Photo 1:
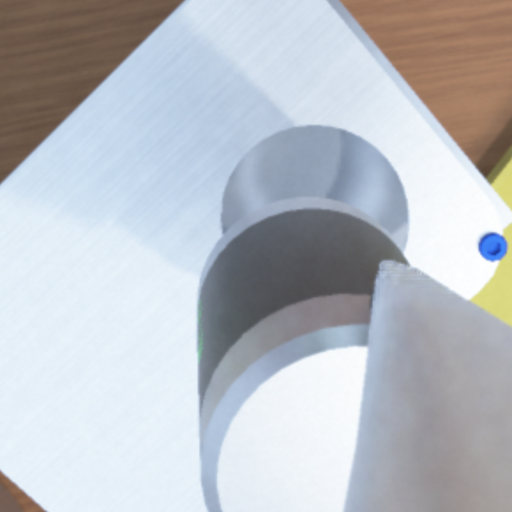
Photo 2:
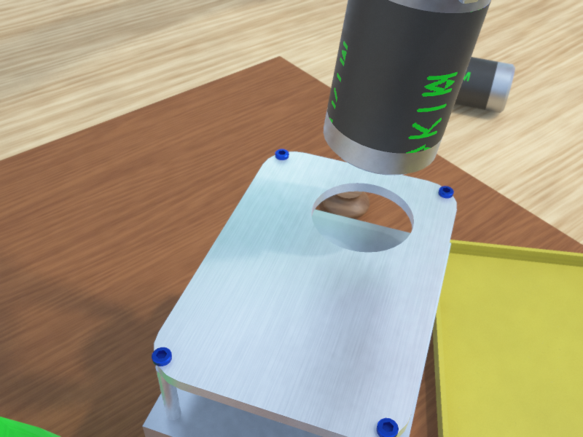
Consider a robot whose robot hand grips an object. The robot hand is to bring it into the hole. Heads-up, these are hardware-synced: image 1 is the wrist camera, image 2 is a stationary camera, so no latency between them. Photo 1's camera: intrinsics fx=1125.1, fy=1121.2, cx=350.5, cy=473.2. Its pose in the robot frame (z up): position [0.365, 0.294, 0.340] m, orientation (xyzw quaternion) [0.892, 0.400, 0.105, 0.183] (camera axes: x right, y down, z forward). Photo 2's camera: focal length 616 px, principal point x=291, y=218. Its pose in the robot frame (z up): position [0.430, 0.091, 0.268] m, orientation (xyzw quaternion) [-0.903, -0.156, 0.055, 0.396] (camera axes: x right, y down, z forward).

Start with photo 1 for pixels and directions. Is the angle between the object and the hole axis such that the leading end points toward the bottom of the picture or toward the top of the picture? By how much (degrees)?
up, 3°
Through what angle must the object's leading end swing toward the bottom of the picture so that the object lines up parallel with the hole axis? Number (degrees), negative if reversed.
+3
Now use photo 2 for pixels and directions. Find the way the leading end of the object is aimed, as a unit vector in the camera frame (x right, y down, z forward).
[-0.12, 0.73, 0.68]
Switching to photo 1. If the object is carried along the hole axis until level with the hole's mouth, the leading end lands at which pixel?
x=304, y=251
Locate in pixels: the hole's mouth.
x=315, y=223
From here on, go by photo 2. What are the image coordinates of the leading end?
x=378, y=142
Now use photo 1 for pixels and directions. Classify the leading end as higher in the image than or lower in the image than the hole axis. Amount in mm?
lower, 5.8 mm
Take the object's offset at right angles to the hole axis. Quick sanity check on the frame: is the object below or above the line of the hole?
Below
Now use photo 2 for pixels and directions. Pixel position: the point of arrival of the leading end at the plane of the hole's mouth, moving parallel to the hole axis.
x=366, y=226
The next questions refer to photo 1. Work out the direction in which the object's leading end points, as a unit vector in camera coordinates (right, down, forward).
[-0.13, -0.45, 0.88]
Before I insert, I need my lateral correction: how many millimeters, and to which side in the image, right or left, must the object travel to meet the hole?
2.3 mm, right
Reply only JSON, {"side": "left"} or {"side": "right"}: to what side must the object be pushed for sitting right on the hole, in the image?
{"side": "right"}
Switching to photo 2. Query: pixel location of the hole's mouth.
x=362, y=215
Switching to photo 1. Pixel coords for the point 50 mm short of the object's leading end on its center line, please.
x=339, y=418
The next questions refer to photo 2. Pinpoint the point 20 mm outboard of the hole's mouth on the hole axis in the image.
x=368, y=174
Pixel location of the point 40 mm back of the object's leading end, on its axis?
x=409, y=29
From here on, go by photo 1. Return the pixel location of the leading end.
x=305, y=301
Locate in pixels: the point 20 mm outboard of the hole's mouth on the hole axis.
x=316, y=245
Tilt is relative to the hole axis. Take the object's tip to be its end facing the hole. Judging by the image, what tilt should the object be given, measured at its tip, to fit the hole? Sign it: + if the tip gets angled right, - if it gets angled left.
5°
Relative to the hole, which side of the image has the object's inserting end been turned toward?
Left
